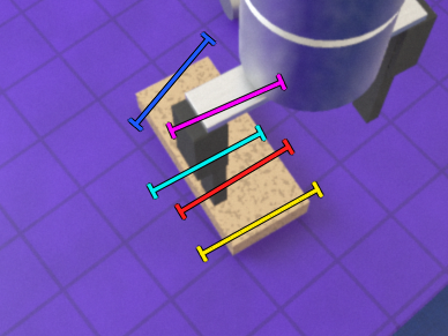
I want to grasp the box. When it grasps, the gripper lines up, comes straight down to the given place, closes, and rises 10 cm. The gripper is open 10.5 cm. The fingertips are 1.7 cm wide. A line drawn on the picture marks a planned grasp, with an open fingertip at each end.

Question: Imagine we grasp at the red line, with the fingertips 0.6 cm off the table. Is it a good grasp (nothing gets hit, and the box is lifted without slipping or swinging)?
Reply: Yes.
